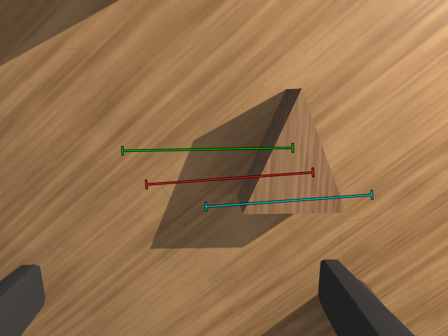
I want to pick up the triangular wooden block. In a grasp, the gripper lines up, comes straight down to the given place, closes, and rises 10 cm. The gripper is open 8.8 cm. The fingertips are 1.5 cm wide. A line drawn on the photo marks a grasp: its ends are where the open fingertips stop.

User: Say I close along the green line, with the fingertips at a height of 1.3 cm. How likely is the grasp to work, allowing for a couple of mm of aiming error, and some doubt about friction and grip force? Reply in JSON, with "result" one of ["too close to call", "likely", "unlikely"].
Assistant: {"result": "unlikely"}
